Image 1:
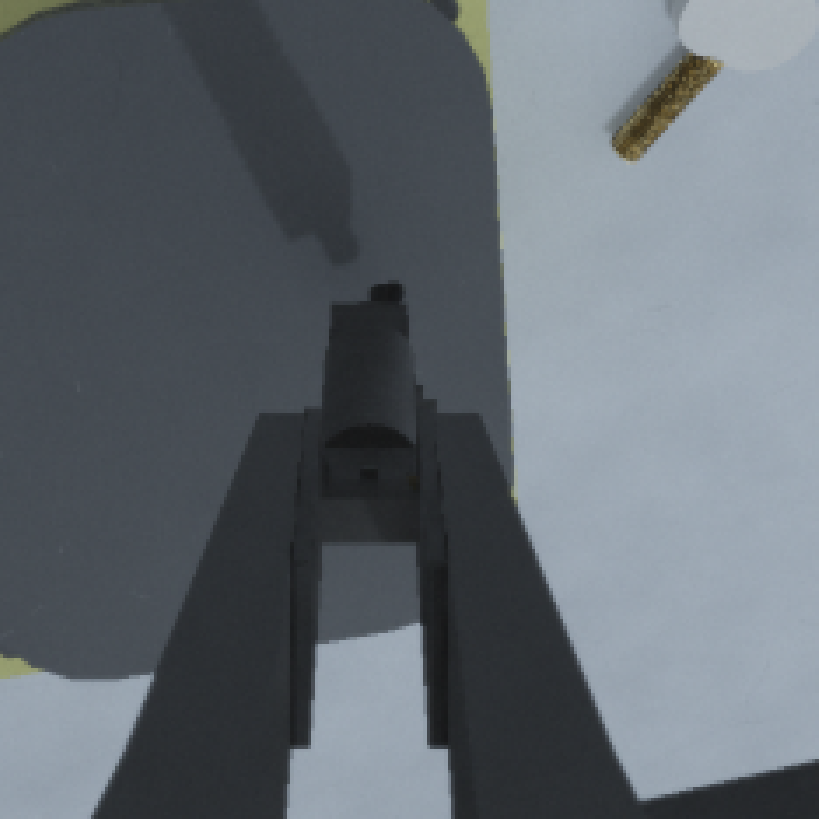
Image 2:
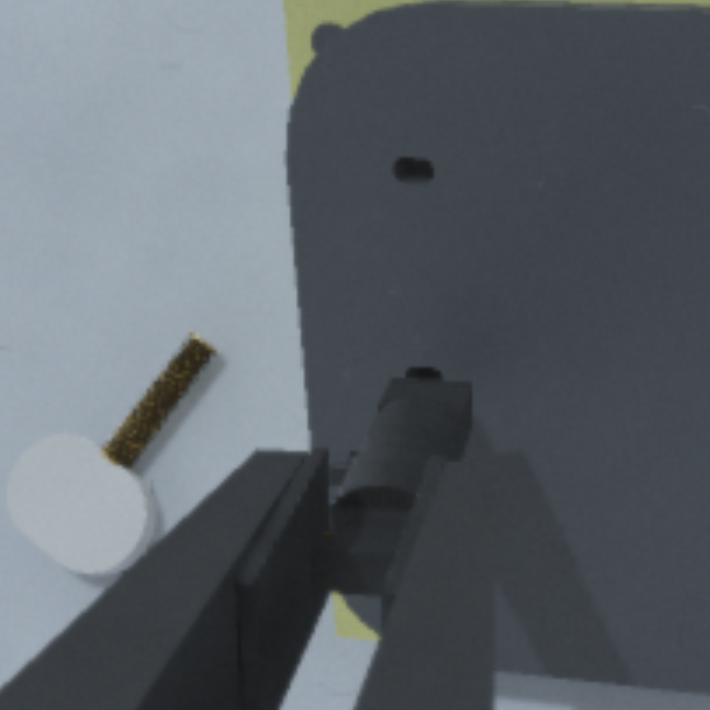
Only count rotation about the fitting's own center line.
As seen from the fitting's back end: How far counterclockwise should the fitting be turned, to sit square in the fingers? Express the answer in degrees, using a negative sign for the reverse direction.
0
